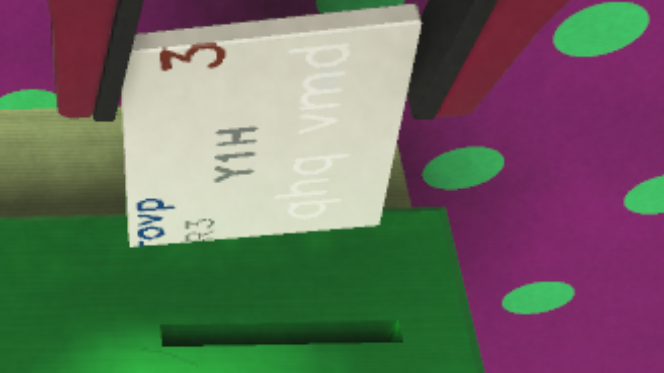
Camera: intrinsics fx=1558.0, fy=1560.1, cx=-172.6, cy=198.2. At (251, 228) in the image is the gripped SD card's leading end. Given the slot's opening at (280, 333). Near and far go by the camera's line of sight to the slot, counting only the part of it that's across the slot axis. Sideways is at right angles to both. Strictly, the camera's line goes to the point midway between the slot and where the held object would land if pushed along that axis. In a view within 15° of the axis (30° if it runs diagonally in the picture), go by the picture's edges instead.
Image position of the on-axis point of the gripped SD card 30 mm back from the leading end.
(266, 43)
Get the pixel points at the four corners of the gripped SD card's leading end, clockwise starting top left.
(127, 230), (375, 208), (379, 226), (129, 248)
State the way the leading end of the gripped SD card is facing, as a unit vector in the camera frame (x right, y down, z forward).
[0.18, 0.53, 0.83]
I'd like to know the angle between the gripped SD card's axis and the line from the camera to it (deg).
31.0°
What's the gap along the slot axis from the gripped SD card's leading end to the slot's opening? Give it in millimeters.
12.1 mm
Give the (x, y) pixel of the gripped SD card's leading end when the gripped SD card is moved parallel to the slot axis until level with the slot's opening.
(231, 287)
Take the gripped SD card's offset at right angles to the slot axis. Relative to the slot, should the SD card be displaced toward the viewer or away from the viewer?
Toward the viewer
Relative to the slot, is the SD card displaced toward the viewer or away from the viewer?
Away from the viewer
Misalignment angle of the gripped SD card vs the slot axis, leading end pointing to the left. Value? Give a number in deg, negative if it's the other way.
-6.6
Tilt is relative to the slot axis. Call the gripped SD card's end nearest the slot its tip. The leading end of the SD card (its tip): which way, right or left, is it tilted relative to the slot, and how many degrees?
Right, 6.6°
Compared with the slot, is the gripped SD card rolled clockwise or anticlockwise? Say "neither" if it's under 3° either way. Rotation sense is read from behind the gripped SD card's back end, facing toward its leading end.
neither
